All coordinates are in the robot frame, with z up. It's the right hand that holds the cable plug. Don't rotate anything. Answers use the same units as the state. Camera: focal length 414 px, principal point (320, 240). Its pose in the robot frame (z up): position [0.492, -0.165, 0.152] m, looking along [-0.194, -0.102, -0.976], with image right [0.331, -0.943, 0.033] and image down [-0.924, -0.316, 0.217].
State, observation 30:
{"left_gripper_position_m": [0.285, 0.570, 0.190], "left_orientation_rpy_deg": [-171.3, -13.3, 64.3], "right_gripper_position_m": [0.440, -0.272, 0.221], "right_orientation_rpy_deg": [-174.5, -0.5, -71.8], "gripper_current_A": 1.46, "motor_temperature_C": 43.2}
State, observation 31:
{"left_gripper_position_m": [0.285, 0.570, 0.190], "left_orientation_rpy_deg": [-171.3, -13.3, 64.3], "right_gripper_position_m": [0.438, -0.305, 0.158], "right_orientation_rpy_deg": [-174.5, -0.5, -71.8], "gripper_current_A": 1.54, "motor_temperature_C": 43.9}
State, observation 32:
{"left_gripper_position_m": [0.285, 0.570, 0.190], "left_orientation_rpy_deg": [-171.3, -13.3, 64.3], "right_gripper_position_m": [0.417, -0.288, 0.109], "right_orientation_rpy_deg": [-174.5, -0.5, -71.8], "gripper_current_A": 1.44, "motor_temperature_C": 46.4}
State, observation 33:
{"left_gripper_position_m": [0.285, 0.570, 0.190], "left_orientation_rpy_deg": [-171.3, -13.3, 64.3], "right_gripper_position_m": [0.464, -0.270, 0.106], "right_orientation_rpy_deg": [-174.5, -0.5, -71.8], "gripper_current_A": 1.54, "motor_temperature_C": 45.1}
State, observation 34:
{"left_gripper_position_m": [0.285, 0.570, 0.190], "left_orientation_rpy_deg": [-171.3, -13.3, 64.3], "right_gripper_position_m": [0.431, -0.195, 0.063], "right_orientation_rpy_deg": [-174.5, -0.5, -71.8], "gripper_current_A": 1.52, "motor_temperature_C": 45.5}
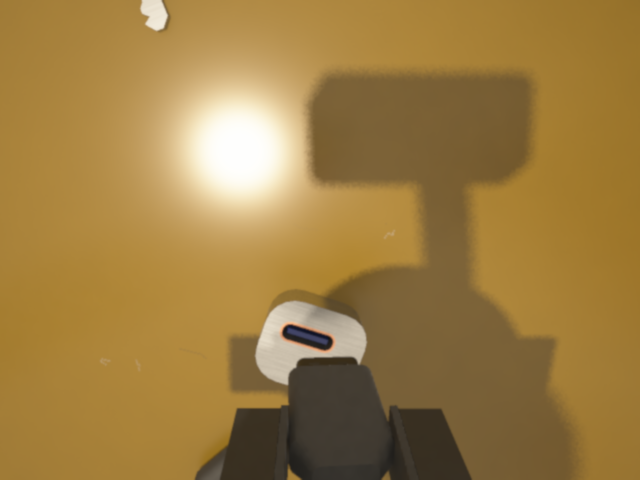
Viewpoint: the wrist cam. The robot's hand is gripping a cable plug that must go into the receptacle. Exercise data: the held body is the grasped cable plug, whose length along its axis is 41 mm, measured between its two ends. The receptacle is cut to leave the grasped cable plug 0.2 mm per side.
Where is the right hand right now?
[0.431, -0.195, 0.063]
